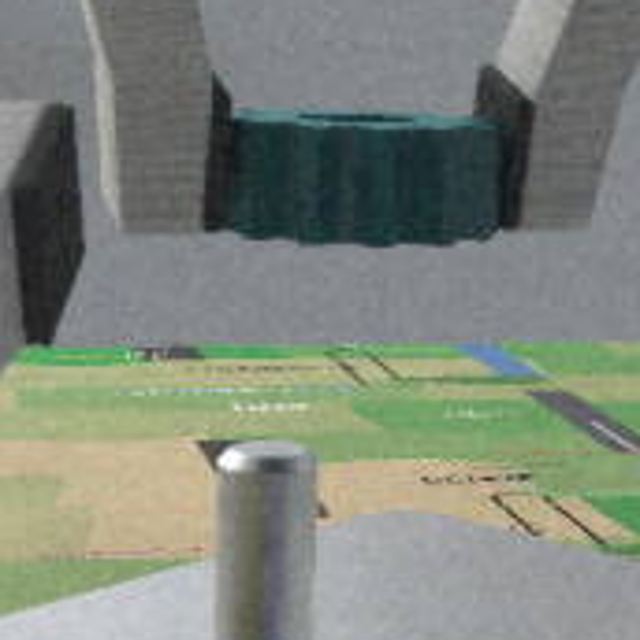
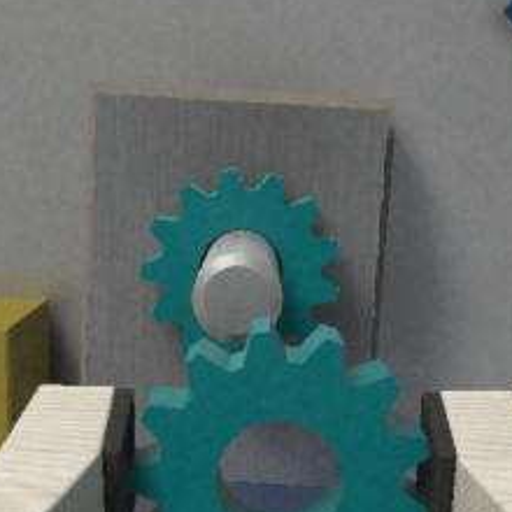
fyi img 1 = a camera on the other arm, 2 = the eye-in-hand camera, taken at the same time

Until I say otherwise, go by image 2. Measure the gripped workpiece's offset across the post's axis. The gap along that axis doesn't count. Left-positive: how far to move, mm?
5.3 mm

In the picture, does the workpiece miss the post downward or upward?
It misses downward in the picture.

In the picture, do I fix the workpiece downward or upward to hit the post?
Fix it upward in the picture.

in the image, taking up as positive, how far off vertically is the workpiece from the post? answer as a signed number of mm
-15.8 mm
